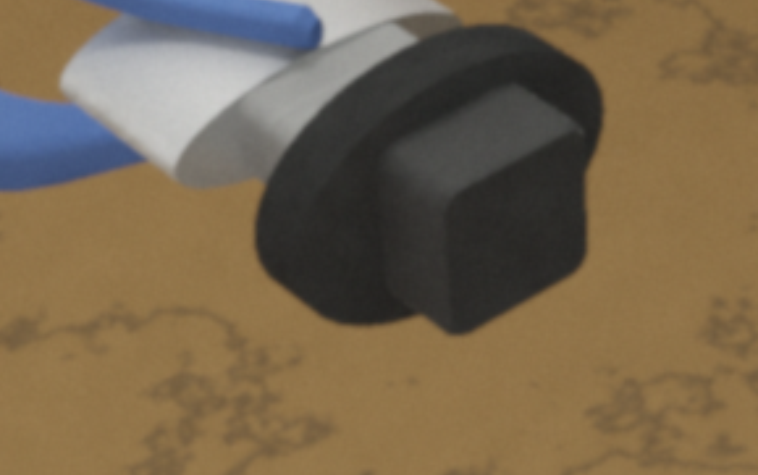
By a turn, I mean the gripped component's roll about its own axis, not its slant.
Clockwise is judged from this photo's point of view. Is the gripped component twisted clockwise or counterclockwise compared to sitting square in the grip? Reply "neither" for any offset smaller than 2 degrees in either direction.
Clockwise

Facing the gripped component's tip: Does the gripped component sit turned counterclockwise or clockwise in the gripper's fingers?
Clockwise
